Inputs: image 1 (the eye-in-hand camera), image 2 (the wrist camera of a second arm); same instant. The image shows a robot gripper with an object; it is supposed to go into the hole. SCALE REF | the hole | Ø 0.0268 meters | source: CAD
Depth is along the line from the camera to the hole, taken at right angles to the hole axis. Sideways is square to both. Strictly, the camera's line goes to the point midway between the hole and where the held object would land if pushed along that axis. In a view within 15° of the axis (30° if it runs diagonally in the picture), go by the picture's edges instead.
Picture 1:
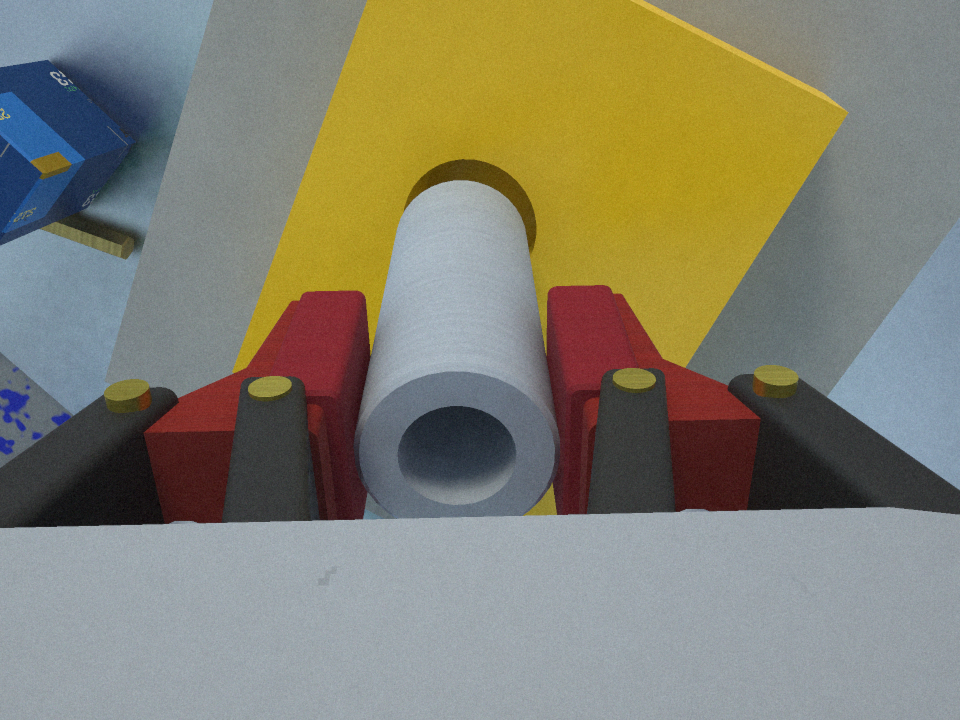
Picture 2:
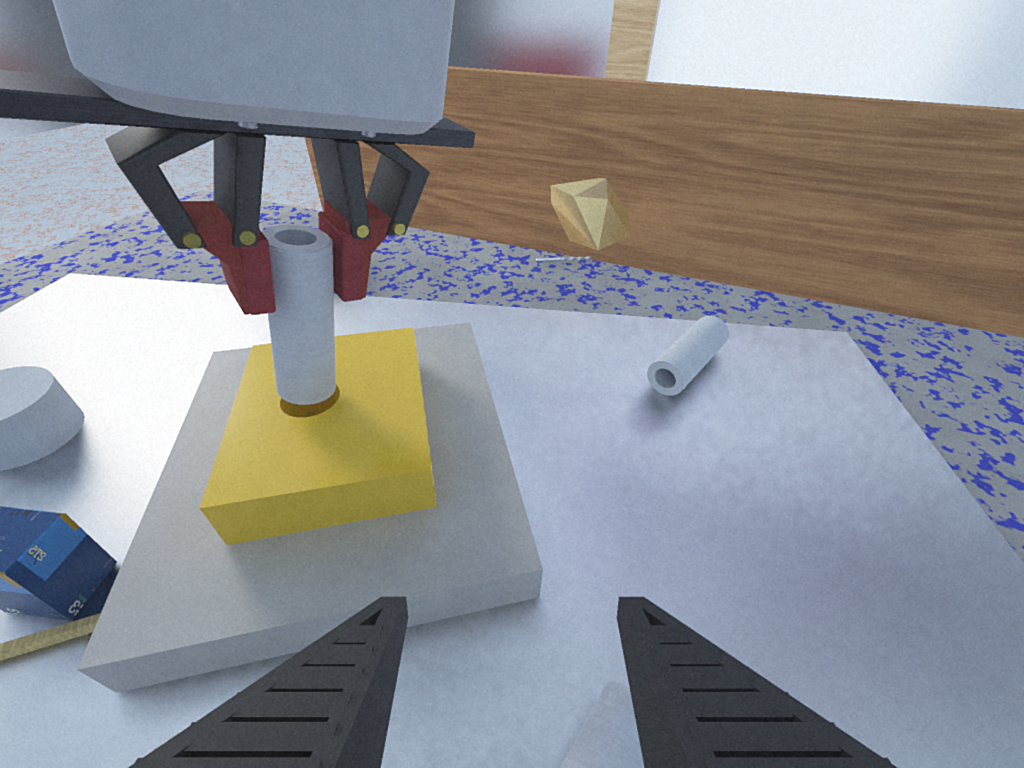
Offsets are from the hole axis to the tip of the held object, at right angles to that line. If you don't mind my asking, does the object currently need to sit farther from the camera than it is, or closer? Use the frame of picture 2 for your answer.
farther

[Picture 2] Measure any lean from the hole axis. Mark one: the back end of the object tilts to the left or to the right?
right

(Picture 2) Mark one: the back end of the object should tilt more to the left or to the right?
left
